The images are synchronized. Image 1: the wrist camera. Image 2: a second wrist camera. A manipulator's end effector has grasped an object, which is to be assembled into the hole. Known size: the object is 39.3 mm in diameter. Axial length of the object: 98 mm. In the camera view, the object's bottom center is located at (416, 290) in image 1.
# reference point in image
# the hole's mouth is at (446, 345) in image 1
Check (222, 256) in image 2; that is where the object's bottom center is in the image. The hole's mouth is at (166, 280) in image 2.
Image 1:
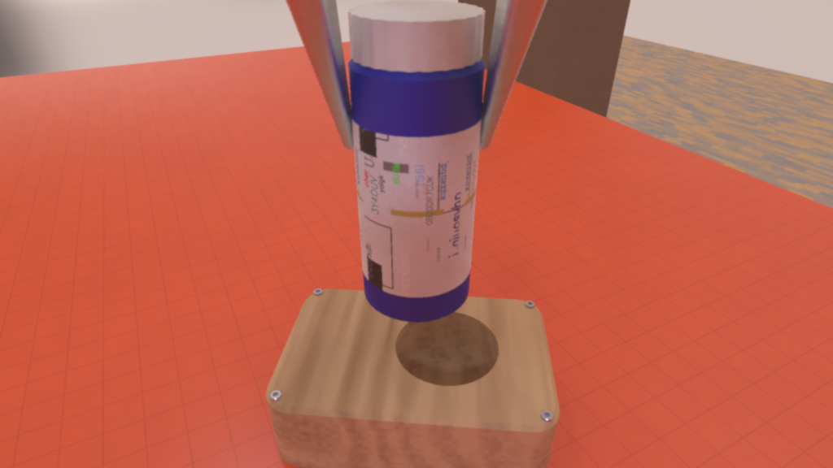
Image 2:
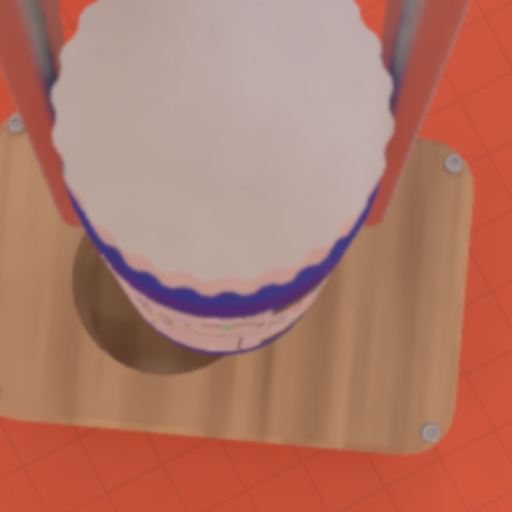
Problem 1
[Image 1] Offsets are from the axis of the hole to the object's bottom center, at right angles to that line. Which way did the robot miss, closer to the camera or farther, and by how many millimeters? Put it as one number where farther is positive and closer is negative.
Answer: -1 mm
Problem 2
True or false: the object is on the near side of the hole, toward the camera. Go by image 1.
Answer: True
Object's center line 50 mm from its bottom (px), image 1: (416, 169)
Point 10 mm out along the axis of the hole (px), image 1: (447, 327)
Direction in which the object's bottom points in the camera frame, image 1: [0.00, 0.85, 0.53]
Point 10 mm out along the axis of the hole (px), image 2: (164, 273)
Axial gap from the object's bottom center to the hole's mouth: 29 mm
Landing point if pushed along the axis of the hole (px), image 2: (222, 277)
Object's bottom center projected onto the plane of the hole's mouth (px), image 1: (416, 346)
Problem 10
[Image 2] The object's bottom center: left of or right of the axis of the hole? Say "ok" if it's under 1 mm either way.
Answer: Right
